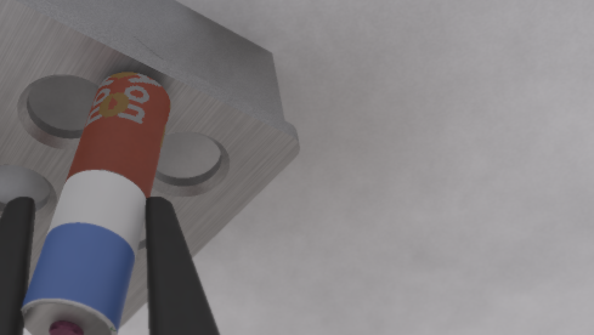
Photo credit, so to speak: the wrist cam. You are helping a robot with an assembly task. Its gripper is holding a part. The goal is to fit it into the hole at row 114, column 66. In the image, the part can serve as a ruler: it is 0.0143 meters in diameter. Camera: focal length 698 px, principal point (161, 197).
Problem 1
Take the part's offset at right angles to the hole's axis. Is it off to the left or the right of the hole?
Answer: right

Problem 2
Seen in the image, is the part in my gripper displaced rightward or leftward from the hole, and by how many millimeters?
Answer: Rightward, 12.6 mm

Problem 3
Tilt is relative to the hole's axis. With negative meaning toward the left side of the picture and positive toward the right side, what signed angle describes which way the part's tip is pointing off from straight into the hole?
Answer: +9°

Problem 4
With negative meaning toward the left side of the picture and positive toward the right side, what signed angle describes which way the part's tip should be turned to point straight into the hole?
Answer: -9°

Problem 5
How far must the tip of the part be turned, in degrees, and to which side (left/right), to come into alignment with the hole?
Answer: 9 degrees, left

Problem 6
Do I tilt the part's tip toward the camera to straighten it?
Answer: No.

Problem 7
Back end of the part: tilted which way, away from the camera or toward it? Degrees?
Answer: Away from the camera, 3°

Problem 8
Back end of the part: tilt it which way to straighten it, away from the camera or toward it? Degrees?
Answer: Toward the camera, 3°

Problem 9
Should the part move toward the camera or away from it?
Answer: away
